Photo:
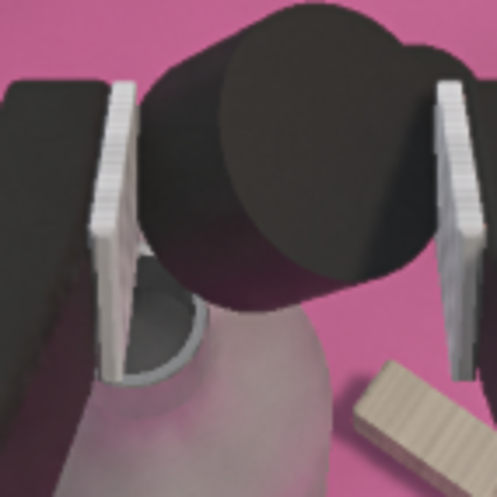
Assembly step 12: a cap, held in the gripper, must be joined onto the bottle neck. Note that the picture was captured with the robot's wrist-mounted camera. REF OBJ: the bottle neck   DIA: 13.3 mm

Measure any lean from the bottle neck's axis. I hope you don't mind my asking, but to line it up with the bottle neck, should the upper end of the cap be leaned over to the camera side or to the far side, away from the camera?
Far side
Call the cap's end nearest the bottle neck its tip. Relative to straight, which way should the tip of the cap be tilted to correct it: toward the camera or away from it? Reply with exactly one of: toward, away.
toward
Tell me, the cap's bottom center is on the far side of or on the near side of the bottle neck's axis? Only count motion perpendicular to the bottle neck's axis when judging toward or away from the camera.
near side
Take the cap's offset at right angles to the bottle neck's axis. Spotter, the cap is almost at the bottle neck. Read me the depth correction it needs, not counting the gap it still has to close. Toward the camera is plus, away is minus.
-2.9 mm
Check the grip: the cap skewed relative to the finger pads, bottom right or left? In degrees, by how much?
34 degrees left
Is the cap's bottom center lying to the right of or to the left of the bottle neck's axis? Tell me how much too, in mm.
9.9 mm right
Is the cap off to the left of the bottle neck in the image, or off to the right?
It's off to the right.
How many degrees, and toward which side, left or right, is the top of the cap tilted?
32 degrees, right
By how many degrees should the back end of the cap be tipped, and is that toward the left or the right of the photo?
32°, toward the left.
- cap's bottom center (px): [239, 180]
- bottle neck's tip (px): [134, 313]
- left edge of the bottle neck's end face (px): [59, 325]
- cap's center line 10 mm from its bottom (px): [317, 147]
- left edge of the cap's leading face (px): [125, 186]
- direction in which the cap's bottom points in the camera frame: [-0.55, 0.35, 0.76]
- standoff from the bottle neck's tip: 36.0 mm
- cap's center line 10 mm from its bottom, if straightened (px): [236, 126]
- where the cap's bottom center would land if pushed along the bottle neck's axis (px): [248, 326]
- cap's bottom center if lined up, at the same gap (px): [100, 164]
